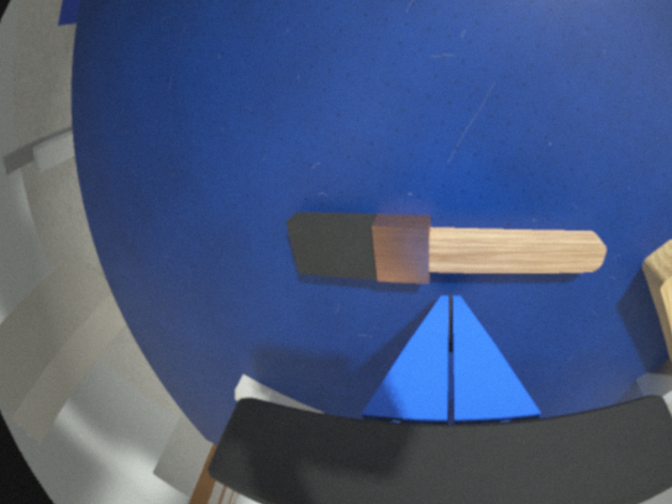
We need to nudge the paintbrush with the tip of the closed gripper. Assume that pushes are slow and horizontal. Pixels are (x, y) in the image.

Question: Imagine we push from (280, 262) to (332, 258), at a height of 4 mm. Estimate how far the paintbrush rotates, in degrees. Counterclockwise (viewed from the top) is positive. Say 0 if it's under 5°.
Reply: 0
